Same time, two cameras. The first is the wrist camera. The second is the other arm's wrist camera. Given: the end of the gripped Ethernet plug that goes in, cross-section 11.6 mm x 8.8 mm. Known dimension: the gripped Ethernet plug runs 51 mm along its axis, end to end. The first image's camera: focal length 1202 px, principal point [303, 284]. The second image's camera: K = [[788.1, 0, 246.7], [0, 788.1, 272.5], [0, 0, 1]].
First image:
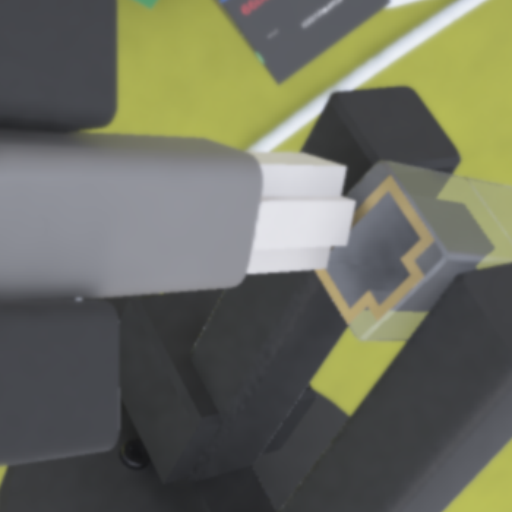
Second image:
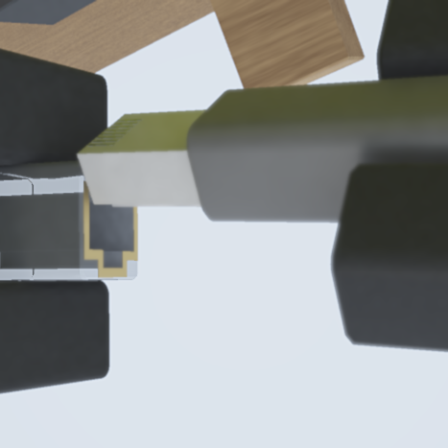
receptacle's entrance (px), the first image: [369, 250]
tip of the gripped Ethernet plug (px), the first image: [316, 210]
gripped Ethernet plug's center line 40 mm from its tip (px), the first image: [10, 214]
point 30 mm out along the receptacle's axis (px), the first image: [168, 229]
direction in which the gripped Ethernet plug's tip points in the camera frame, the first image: [0.68, -0.05, 0.74]
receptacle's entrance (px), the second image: [112, 223]
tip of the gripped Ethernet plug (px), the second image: [108, 157]
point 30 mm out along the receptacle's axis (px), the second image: [346, 216]
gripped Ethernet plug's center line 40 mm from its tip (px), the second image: [435, 148]
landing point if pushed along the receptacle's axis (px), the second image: [102, 158]
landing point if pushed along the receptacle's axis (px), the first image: [320, 210]
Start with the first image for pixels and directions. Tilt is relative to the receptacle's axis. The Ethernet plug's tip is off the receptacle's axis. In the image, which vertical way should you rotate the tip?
Down
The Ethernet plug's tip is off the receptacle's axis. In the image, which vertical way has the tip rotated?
Up
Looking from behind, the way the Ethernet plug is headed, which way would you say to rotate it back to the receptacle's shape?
Clockwise.
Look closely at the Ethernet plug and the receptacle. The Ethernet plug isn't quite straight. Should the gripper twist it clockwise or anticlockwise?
clockwise
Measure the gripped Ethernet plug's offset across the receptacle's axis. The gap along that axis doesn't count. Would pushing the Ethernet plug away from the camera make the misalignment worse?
Yes
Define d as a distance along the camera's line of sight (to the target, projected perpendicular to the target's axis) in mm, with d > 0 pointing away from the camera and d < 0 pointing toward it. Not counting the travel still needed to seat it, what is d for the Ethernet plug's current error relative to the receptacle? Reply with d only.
7.5
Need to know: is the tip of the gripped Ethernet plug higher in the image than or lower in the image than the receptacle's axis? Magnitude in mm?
higher, 3.7 mm
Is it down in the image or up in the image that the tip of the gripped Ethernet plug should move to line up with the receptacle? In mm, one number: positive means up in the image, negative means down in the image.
-3.7
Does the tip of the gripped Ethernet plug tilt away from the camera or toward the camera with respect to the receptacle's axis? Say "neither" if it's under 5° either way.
neither
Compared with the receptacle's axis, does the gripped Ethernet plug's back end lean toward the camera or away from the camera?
away
